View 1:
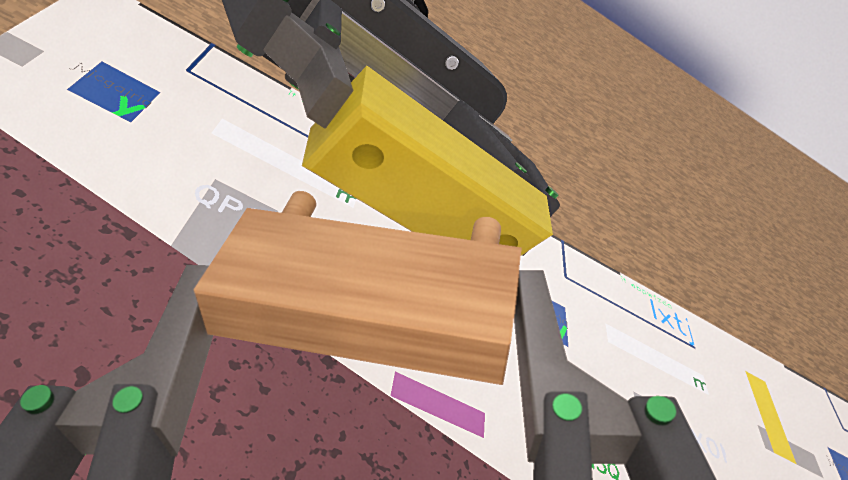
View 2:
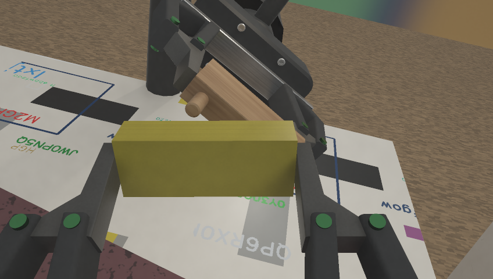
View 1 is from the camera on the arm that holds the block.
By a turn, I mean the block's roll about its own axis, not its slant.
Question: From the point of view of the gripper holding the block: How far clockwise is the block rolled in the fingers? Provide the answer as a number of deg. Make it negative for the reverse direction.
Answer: 2
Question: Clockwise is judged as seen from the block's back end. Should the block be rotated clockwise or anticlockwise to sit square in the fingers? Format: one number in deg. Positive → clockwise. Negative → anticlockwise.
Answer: -2
